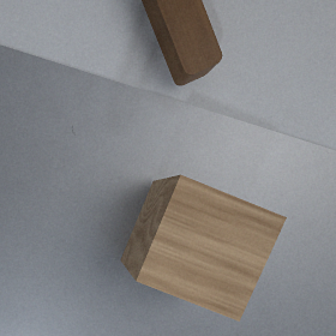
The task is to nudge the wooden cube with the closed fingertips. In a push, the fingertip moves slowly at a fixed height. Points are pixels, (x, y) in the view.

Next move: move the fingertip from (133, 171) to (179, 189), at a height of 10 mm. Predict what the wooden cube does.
It slides, and turns clockwise by about 25° (seen from above).

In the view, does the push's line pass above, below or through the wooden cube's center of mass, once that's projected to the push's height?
Above it

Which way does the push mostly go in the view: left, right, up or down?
right
